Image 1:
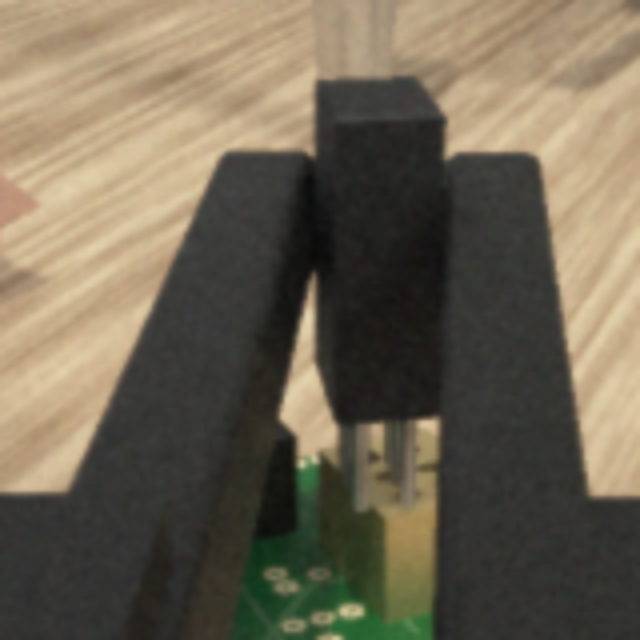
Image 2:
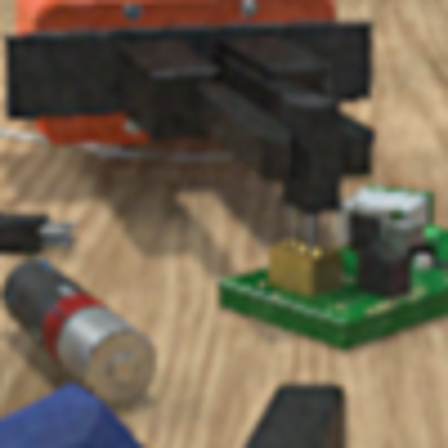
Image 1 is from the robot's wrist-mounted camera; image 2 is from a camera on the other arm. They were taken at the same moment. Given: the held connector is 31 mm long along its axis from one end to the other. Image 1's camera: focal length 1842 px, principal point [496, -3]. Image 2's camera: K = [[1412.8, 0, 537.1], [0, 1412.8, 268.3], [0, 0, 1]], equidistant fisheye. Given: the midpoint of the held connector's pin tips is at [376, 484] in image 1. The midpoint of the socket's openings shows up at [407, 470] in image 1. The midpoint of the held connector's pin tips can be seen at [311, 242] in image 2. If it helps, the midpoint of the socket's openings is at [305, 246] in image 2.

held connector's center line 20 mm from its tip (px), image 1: [377, 233]
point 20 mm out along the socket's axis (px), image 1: [408, 224]
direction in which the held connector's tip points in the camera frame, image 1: [-0.02, 0.98, 0.20]
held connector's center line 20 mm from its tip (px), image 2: [312, 149]
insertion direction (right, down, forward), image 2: [-0.05, 0.96, 0.29]
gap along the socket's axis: 0.1 mm
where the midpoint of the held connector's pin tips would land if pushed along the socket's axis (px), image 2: [311, 242]
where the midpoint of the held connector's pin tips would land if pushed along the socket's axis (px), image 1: [376, 486]
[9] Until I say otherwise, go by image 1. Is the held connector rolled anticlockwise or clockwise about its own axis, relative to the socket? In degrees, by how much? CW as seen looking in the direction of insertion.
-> 15 degrees clockwise
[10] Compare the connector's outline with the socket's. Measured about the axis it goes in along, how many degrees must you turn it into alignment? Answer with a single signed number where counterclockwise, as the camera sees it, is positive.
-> +15 degrees
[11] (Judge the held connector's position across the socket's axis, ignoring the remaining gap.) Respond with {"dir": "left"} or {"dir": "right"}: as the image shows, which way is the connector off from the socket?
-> {"dir": "left"}
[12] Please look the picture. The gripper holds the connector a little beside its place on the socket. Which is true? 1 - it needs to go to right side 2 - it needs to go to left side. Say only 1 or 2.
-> 1
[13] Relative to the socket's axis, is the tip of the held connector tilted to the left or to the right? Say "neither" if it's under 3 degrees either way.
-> neither
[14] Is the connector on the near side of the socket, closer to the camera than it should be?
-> Yes
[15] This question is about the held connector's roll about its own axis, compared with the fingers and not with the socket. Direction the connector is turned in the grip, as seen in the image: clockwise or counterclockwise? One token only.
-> counterclockwise
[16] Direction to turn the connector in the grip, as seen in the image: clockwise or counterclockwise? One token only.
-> clockwise
